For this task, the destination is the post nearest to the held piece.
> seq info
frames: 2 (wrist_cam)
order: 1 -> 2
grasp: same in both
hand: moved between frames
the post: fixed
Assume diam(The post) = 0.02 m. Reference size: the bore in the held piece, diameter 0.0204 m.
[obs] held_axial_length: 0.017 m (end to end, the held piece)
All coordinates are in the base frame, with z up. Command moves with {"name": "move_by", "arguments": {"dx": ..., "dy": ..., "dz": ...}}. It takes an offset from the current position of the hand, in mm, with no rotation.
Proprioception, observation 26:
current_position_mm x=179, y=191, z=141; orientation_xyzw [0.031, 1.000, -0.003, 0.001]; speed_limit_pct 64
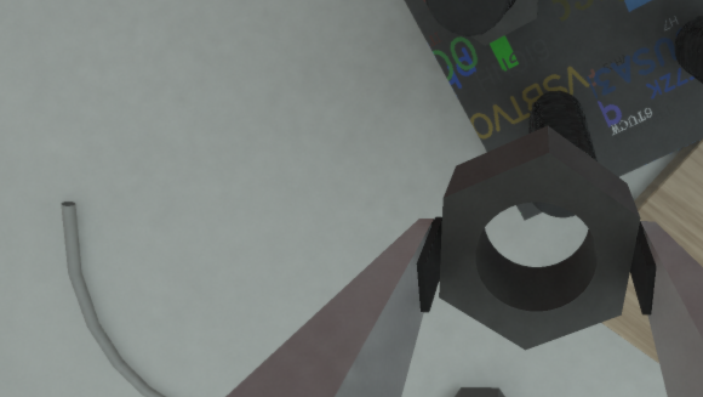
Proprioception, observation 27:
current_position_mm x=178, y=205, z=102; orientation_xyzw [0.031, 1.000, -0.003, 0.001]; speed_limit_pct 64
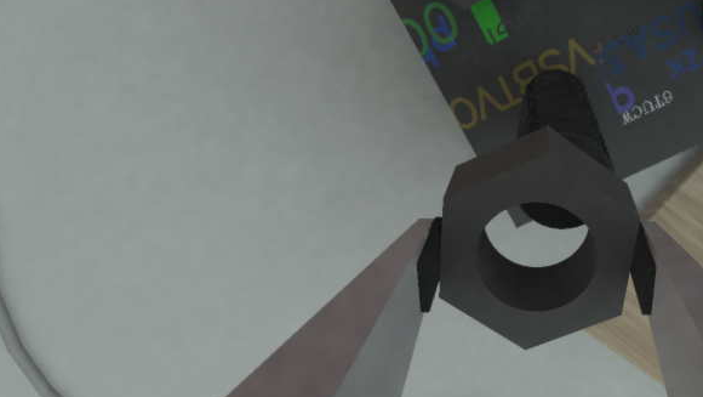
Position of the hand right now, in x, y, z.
x=178, y=205, z=102
